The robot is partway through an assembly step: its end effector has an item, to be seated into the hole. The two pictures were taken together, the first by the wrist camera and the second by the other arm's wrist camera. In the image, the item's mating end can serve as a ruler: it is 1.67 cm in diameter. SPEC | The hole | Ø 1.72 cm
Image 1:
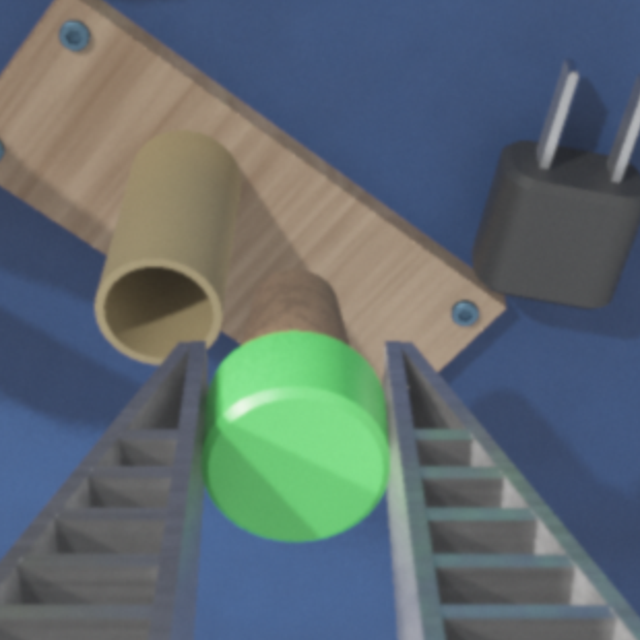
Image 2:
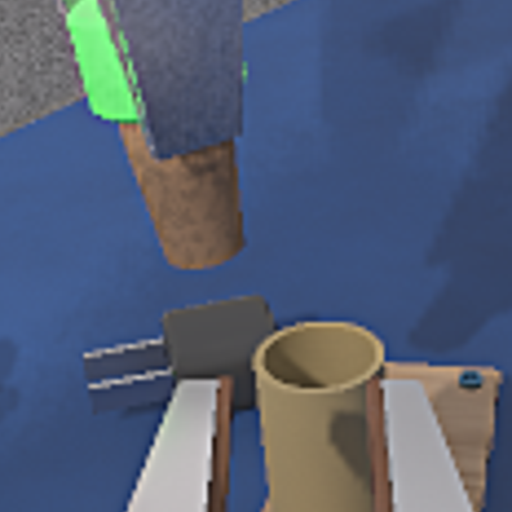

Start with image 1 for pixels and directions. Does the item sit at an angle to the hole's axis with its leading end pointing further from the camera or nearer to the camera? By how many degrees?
Further, 5°

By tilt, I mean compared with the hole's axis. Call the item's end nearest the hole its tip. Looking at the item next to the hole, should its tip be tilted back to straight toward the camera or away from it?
Its tip should be tilted back toward the camera.

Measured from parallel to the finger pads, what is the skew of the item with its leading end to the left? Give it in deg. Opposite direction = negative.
0

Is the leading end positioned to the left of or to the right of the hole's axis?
Right

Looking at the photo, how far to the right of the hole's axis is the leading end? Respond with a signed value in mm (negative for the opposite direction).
20.3

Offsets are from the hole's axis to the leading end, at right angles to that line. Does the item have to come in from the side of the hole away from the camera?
No

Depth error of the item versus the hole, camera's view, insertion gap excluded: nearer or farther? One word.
nearer

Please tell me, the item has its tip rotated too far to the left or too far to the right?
Too far to the left.

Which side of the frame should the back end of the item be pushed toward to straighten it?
Left

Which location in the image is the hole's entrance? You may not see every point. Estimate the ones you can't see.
(158,313)

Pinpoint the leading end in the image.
(295,307)

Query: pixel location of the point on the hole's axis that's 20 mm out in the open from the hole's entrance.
(142,389)

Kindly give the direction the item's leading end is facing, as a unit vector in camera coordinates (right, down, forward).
[0.00, -0.53, 0.85]

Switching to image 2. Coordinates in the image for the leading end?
(205,249)

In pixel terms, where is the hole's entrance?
(319,355)

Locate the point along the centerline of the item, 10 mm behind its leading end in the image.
(192,192)

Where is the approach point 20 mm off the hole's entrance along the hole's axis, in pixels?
(309,238)

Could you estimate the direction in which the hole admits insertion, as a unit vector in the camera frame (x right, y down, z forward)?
[0.08, 0.86, 0.51]

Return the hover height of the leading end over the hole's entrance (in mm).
11.1 mm

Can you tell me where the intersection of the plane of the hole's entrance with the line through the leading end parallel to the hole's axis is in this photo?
(213,308)

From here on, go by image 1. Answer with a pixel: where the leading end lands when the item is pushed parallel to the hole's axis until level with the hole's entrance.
(298,267)

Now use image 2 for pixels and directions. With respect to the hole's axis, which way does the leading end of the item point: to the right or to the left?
Right

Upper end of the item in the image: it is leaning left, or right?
left
